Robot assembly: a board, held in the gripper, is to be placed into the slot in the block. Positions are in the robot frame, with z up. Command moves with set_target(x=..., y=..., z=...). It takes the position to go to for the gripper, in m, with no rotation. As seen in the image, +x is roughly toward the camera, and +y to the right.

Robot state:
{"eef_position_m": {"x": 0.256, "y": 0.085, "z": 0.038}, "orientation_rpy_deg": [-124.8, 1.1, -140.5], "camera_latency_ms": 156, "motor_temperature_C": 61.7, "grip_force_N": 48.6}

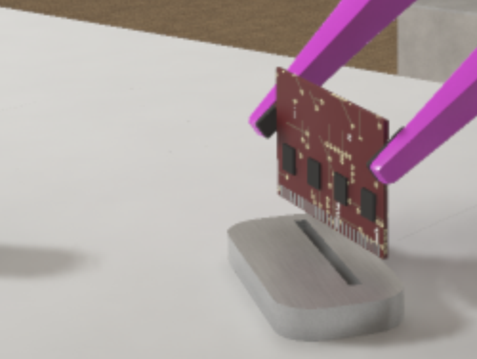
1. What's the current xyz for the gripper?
{"x": 0.256, "y": 0.085, "z": 0.038}
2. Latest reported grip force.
48.6 N
